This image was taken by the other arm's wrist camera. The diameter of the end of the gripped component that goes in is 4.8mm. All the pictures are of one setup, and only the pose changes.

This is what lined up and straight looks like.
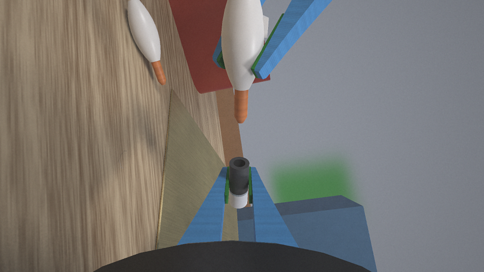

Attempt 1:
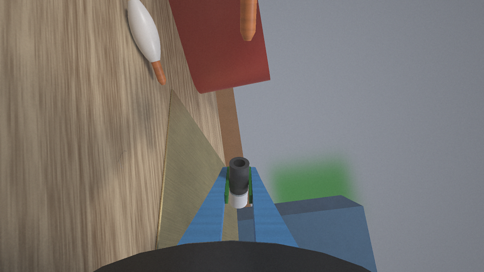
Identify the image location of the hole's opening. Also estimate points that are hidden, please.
(239, 163)

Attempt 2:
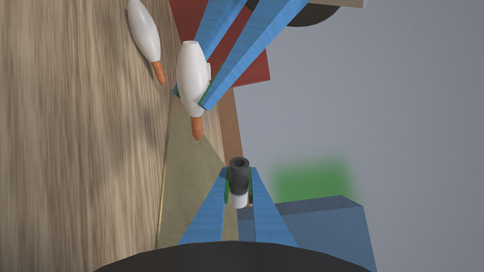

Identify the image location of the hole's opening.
(239, 163)

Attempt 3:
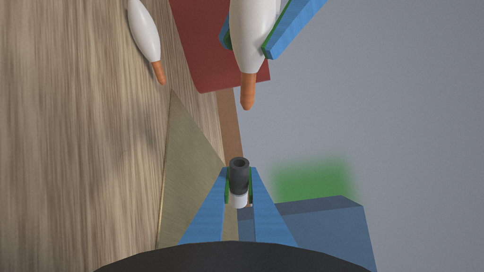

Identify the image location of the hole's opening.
(239, 163)

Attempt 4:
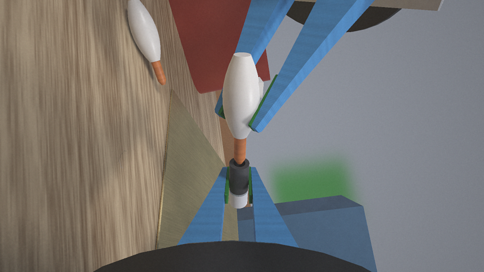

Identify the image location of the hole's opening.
(239, 163)

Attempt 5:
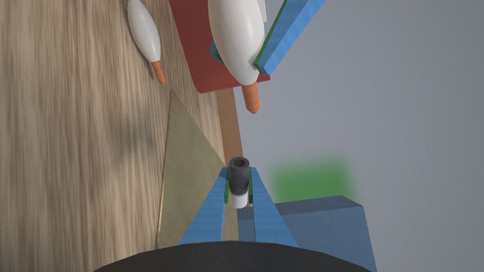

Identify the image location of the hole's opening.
(239, 163)

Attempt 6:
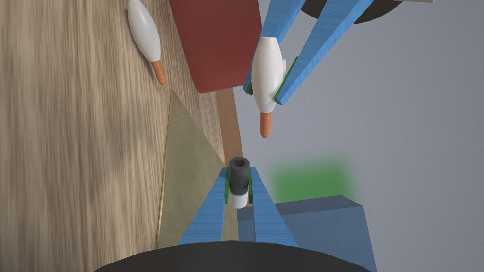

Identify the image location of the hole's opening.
(239, 163)

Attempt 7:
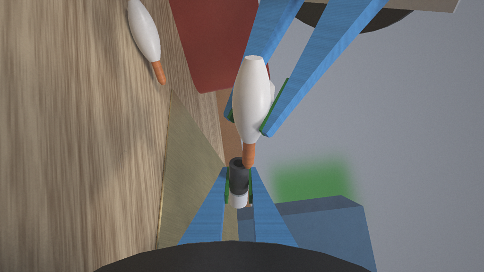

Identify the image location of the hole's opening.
(239, 163)
